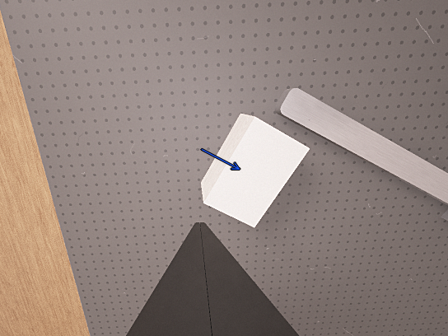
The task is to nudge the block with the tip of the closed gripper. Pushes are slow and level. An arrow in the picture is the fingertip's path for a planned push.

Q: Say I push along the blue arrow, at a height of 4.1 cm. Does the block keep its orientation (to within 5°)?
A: Yes.
